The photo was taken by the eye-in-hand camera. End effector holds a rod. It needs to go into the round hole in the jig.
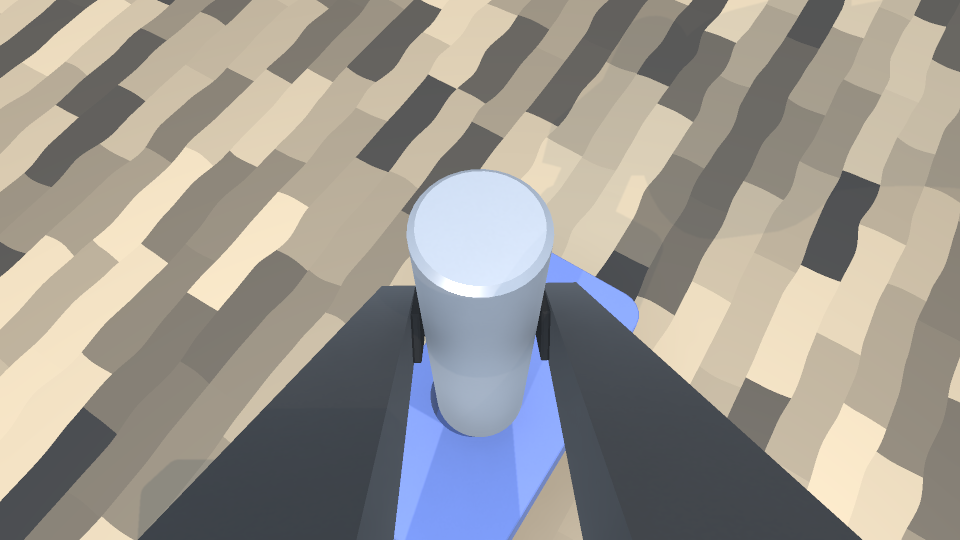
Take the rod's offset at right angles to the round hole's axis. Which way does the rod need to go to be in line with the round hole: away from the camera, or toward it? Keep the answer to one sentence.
It needs to go away from the camera.

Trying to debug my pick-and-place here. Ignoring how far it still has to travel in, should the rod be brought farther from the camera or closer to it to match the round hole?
Farther

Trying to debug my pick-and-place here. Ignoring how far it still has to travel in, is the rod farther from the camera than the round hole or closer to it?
Closer

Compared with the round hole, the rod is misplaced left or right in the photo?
Right

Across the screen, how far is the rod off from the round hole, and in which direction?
2.0 mm to the right

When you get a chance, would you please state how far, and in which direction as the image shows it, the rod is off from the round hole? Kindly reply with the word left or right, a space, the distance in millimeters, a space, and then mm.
right 2.0 mm
